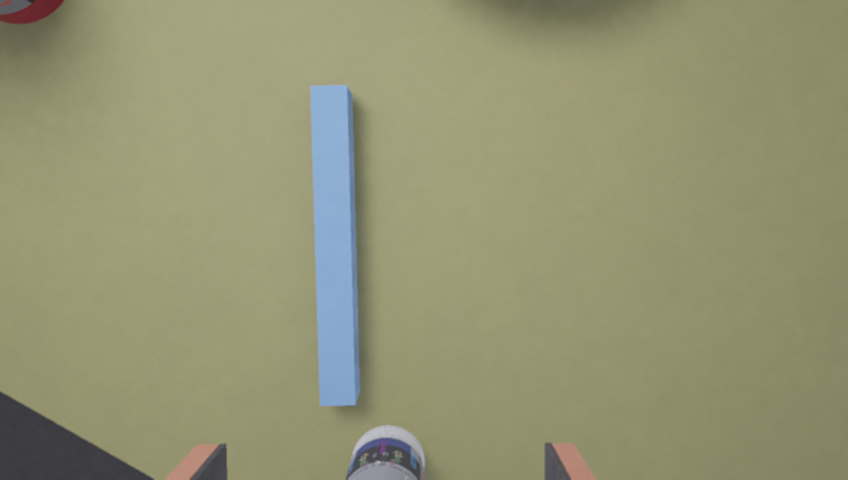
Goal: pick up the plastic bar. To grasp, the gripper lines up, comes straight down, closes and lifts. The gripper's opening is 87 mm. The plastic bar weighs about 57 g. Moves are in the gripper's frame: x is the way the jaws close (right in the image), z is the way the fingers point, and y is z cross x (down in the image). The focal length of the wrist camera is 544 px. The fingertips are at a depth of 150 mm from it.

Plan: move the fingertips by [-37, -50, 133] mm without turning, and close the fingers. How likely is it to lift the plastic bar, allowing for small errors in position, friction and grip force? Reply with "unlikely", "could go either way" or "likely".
could go either way

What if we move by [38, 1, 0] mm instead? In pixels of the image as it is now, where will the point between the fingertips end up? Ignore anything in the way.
[525, 468]

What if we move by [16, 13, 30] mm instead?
[441, 459]

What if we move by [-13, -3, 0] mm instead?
[338, 454]

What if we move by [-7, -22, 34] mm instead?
[370, 351]

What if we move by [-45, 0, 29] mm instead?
[256, 422]
